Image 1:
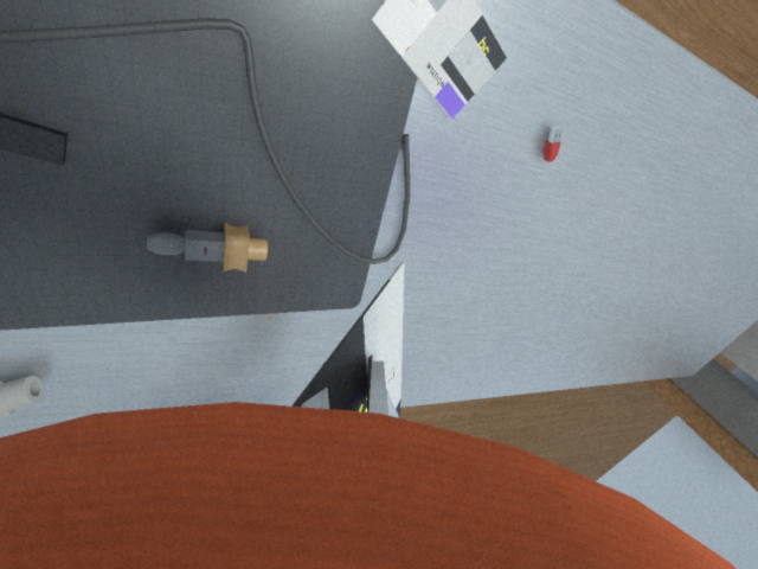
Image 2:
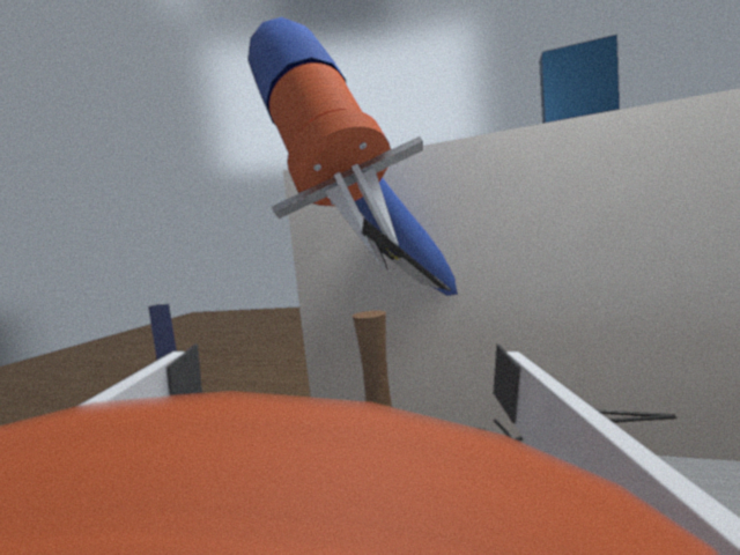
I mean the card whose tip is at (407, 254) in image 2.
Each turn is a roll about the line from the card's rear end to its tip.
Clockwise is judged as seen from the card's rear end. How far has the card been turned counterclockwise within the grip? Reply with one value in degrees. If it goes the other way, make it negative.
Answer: -25

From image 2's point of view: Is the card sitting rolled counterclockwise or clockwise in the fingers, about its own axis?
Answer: counterclockwise
